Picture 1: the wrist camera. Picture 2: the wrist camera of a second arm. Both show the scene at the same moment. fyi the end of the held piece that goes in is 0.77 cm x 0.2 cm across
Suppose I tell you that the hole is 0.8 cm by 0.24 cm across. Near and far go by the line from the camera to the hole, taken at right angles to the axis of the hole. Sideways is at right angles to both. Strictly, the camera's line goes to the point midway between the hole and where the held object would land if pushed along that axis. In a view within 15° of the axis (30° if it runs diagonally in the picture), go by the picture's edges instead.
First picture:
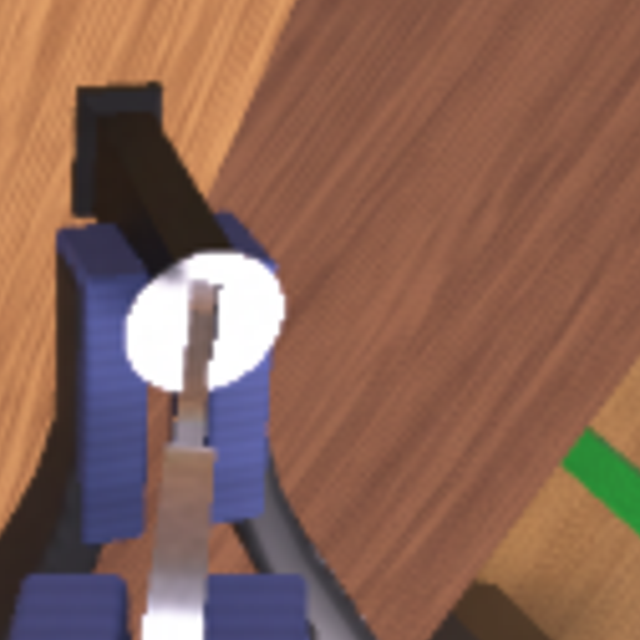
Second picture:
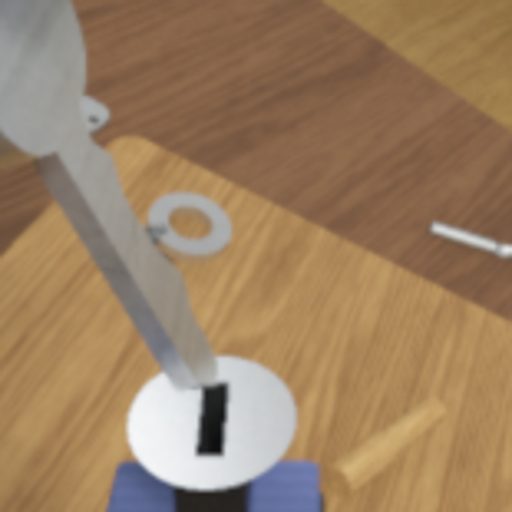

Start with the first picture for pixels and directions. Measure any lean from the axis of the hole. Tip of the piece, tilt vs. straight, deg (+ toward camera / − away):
-9.9°
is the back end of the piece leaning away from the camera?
no
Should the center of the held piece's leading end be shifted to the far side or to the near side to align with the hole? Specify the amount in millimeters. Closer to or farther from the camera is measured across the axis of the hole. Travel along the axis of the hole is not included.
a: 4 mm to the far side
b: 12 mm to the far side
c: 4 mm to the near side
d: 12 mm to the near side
a
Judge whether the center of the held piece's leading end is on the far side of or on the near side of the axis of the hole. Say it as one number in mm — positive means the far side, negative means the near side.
-4
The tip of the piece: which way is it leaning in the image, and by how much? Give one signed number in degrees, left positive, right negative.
-17.6°
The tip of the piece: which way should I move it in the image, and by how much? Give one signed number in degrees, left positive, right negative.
17.6°
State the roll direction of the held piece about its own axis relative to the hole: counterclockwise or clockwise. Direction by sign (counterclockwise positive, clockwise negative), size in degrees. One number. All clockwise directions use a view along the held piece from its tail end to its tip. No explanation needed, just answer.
-1.2
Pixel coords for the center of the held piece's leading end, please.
(202, 292)
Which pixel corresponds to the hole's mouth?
(205, 323)
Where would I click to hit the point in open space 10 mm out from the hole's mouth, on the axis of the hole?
(242, 396)
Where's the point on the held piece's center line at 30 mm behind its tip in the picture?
(177, 551)
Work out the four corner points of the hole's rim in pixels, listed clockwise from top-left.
(195, 284), (222, 281), (214, 360), (188, 364)
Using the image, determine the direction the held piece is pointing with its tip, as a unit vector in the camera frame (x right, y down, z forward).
[0.00, -0.41, 0.91]
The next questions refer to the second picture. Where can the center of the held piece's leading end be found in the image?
(206, 377)
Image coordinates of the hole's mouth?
(213, 418)
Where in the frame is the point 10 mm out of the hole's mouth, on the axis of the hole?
(206, 330)
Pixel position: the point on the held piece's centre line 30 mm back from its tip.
(34, 88)
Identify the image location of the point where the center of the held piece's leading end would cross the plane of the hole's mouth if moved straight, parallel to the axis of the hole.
(207, 383)
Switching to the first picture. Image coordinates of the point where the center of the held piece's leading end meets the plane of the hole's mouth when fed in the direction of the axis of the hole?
(199, 286)
